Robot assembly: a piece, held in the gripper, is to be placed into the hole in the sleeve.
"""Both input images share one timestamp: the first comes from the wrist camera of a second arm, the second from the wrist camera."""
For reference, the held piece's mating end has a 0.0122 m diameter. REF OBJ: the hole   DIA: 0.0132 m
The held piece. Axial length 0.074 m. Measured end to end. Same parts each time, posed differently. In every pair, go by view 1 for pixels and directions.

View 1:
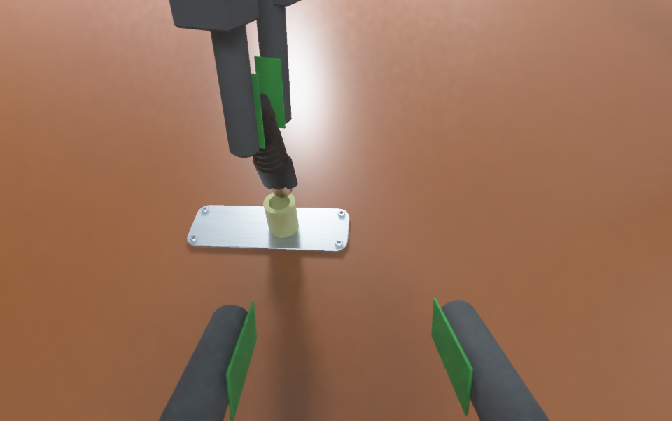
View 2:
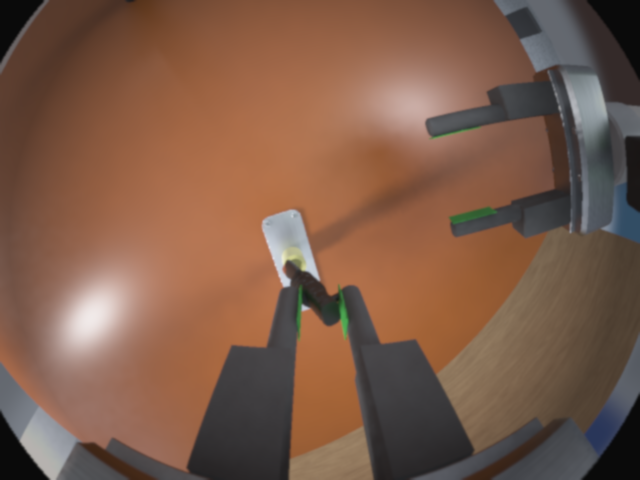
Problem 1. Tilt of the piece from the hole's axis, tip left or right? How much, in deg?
6 deg right
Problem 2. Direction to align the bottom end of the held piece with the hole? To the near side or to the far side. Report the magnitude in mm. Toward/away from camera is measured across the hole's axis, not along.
4.5 mm to the near side
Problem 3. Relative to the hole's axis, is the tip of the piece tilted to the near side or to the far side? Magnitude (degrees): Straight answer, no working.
12 deg to the far side
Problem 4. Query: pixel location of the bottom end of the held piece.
[282, 189]
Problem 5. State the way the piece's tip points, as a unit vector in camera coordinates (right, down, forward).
[0.09, 0.51, 0.85]

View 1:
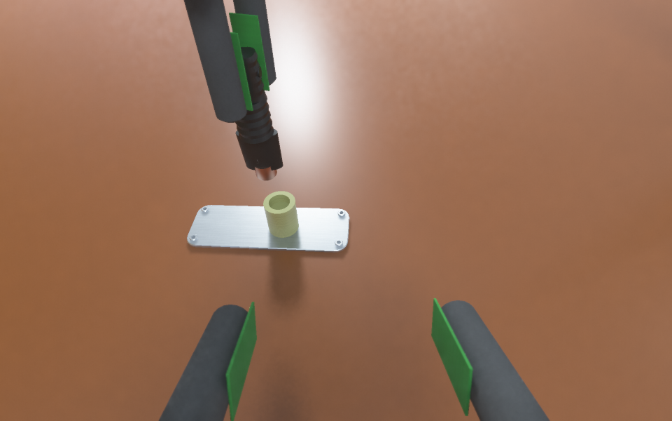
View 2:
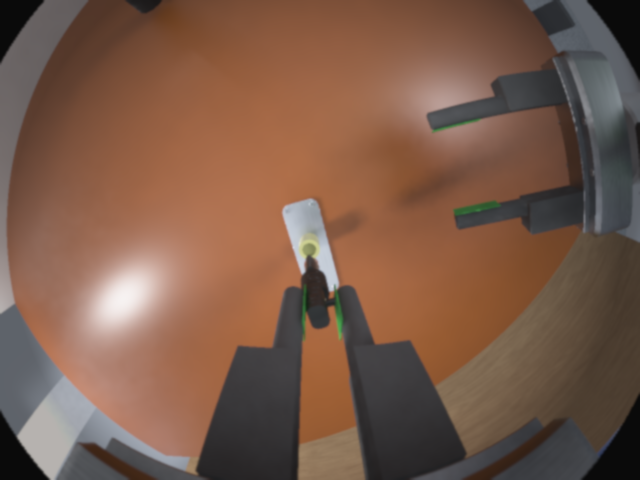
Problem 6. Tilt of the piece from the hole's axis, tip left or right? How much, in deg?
2 deg right
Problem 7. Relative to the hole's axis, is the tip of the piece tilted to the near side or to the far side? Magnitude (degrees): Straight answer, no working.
2 deg to the far side
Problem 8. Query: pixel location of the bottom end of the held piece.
[266, 173]
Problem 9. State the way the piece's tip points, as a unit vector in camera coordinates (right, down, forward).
[0.06, 0.66, 0.75]
